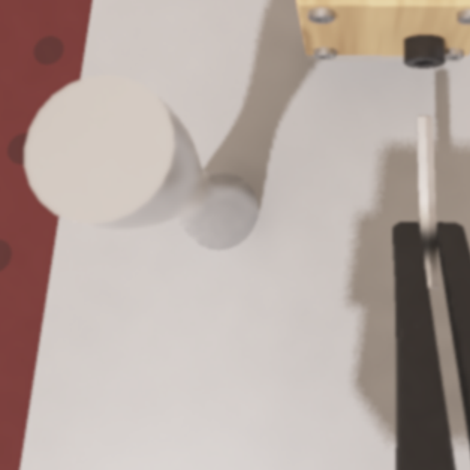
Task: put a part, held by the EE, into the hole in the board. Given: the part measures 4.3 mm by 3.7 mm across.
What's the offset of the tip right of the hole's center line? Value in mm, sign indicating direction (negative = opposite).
-0.3

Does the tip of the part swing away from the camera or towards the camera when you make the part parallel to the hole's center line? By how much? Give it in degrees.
0°

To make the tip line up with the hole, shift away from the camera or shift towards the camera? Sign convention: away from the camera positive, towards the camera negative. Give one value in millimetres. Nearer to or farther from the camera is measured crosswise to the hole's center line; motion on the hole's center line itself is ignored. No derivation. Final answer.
-0.2

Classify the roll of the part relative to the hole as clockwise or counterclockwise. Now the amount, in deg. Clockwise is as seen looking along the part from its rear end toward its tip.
Unclear from this view: probably between 17° clockwise and 23° counterclockwise. A closer look or another angle would help.

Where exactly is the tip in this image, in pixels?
(424, 116)

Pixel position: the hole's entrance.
(424, 63)

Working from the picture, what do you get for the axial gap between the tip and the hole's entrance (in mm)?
13.4 mm

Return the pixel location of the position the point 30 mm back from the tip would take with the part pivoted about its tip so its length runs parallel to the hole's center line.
(427, 243)

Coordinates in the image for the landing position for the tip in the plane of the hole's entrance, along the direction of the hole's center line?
(423, 64)

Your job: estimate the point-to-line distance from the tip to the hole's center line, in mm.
0.3 mm
